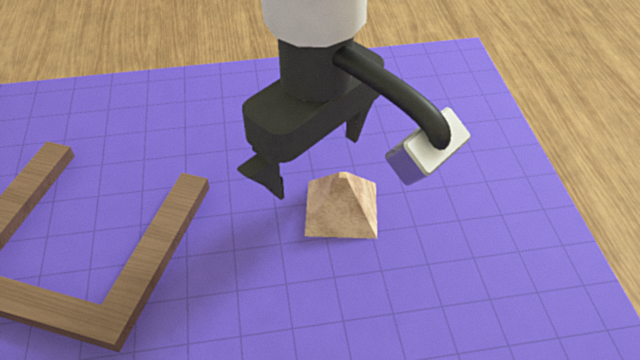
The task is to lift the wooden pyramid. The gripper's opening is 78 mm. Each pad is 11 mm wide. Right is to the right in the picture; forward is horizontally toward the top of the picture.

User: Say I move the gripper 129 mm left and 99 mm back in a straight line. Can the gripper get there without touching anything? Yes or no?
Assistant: Yes
